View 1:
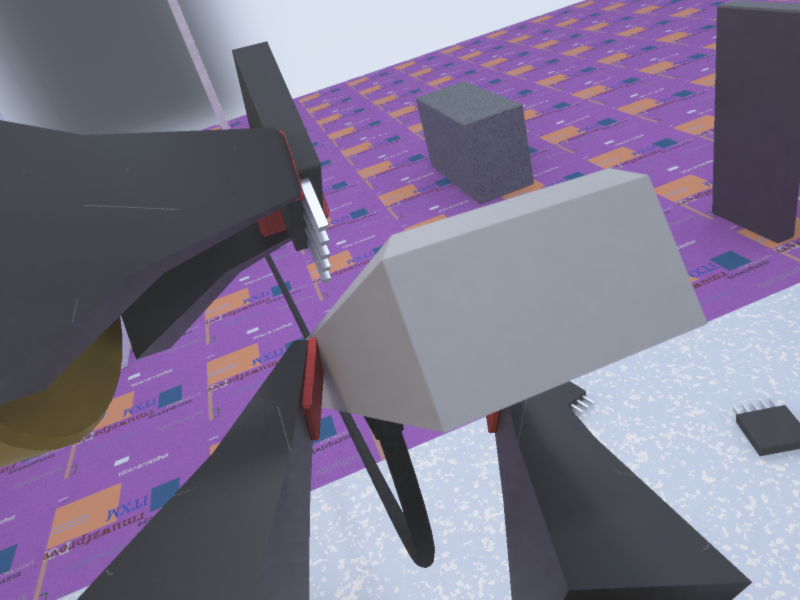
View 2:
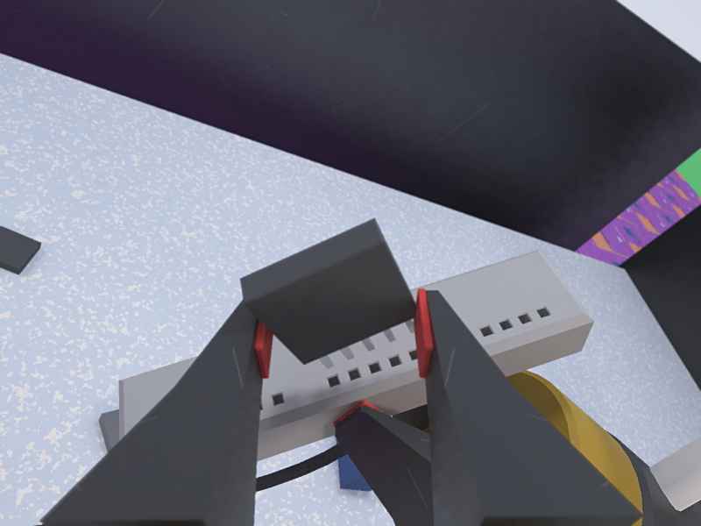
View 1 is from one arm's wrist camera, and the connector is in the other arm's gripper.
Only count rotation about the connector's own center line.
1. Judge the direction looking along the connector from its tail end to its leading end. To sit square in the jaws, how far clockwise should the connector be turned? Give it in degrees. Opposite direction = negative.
15
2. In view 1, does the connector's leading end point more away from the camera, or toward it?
Toward
